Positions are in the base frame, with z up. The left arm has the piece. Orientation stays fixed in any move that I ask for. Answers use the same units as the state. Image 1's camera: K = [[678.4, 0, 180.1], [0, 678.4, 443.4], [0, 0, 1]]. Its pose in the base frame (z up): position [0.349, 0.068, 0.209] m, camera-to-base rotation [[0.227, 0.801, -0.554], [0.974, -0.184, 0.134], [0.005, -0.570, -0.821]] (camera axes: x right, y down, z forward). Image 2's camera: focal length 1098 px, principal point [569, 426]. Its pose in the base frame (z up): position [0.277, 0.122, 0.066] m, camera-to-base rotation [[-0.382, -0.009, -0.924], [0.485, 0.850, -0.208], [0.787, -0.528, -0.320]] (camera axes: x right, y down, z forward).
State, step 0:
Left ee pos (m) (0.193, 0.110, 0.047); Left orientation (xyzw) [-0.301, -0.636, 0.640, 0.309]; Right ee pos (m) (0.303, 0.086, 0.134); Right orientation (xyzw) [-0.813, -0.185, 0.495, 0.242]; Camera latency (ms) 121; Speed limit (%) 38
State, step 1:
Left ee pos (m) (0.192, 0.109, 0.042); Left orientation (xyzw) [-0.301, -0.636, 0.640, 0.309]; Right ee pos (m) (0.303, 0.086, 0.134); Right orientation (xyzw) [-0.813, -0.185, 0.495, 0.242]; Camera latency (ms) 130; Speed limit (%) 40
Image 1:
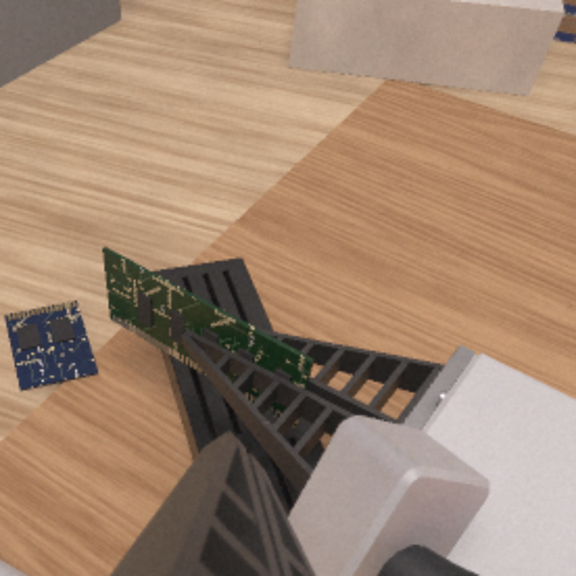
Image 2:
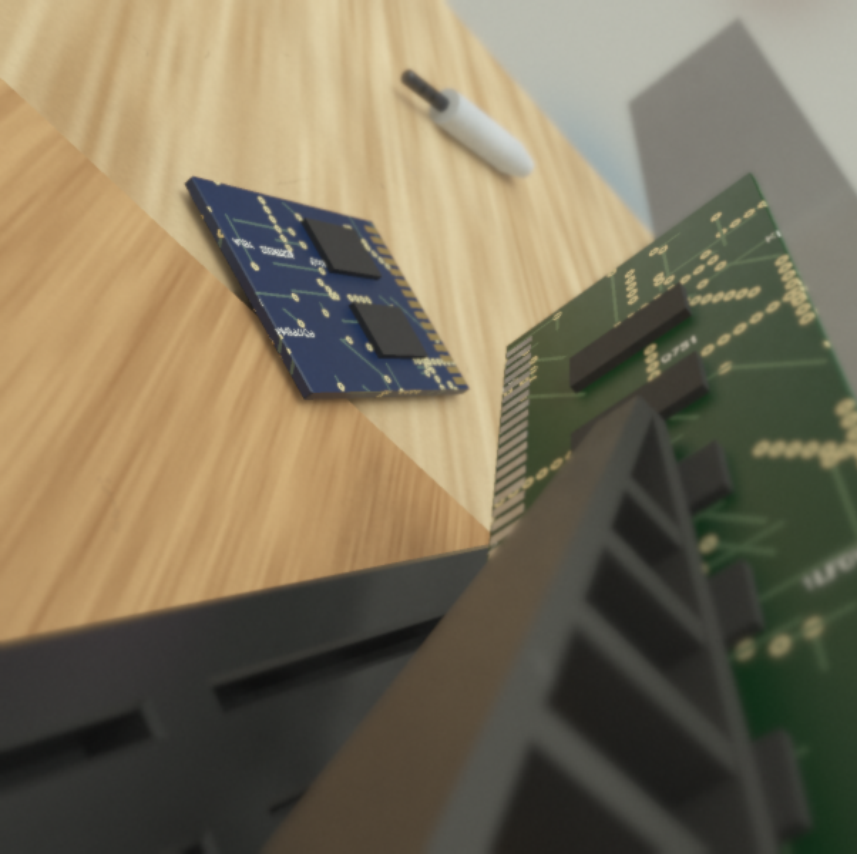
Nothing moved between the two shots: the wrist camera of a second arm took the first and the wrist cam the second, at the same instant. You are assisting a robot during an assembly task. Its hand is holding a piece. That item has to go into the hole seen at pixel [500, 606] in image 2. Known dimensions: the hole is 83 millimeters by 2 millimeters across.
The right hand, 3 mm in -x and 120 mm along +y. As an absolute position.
(0.300, 0.206, 0.134)

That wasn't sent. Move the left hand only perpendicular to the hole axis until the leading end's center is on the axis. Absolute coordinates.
(0.175, 0.109, 0.042)
